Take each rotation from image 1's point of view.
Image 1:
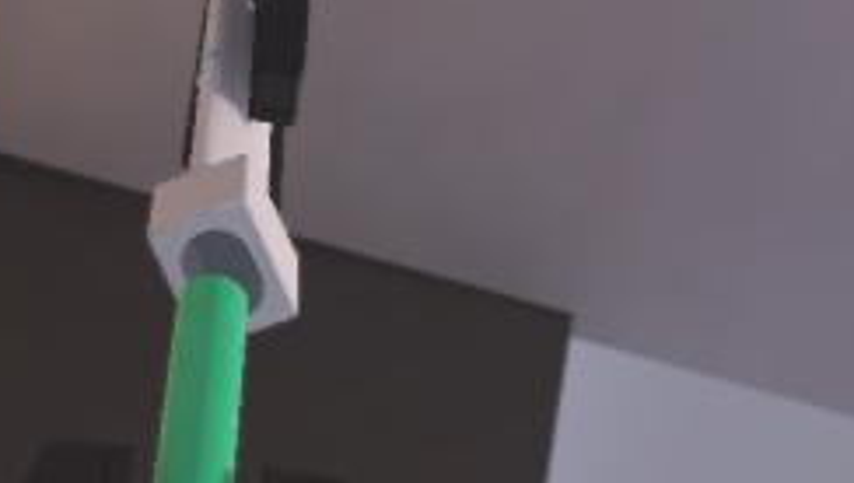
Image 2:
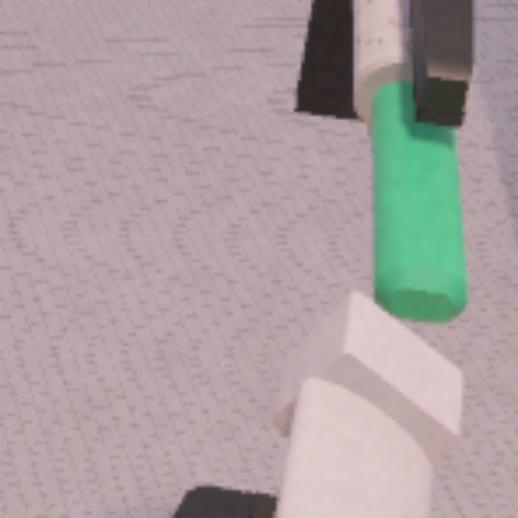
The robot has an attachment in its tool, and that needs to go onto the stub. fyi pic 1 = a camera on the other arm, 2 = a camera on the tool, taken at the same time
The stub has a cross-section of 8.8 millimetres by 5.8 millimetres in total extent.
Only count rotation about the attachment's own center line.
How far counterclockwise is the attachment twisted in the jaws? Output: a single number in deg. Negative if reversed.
31

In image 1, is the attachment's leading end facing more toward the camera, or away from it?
Toward
